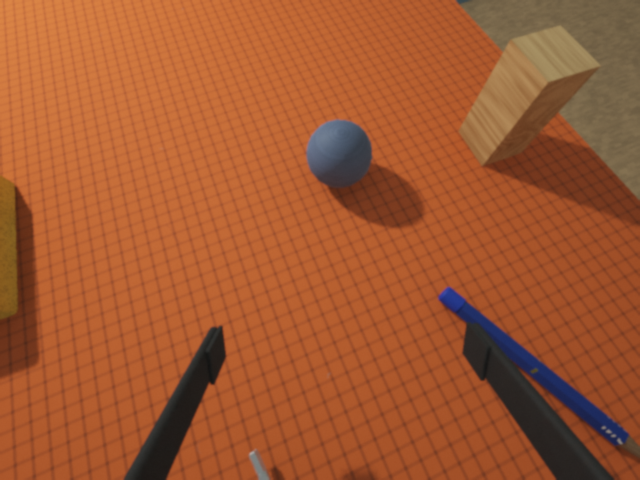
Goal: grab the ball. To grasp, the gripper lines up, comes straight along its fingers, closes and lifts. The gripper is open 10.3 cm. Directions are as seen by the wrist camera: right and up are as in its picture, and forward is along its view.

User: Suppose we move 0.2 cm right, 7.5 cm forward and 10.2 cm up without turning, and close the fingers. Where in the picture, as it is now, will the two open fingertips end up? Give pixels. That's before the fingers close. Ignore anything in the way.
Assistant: [261, 152] and [415, 150]

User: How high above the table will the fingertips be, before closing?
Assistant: 2.7 cm

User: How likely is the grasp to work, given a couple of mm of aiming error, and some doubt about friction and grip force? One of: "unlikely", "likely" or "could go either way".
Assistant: likely
